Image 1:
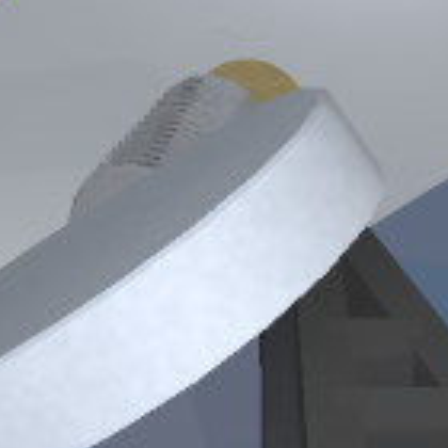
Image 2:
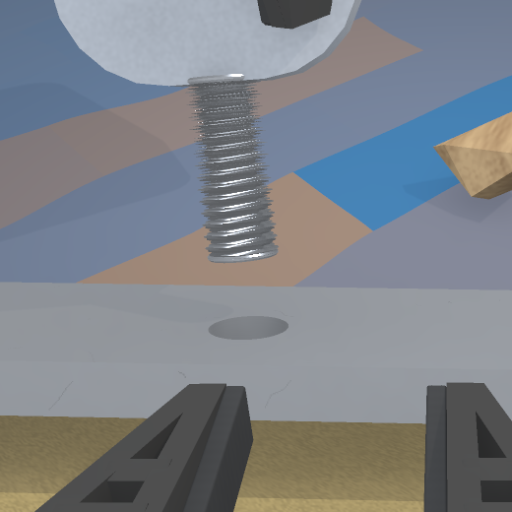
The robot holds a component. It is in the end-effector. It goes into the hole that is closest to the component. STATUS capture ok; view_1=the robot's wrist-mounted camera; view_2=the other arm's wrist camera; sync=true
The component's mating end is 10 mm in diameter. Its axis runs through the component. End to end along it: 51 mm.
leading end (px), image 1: (210, 128)
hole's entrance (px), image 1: (247, 116)
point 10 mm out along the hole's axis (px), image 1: (237, 150)
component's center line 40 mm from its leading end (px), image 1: (61, 336)
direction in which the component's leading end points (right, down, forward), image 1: [0.20, -0.25, 0.95]
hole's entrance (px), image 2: (248, 327)
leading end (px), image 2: (243, 257)
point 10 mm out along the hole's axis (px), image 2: (245, 256)
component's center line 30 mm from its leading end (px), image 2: (216, 31)
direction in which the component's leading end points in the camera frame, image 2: [0.07, 0.98, 0.21]
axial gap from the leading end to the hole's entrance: 9.3 mm
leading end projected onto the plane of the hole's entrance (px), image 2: (246, 321)
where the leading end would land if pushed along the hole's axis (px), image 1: (222, 98)
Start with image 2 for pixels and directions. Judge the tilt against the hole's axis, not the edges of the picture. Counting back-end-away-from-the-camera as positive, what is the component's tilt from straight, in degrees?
4 degrees
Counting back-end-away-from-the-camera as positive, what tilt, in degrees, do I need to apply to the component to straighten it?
-4 degrees
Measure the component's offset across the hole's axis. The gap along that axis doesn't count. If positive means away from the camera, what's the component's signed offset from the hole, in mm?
+2.9 mm
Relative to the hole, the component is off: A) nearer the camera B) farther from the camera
B
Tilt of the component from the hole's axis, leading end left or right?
right
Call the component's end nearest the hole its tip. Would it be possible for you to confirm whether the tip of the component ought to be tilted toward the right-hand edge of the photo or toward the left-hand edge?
It ought to be tilted toward the left-hand edge.
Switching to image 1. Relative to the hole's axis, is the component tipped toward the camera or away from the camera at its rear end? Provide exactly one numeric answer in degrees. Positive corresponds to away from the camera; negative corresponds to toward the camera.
+2
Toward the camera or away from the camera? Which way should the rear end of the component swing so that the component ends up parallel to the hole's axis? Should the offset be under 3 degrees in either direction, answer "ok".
ok
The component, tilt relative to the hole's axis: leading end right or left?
right
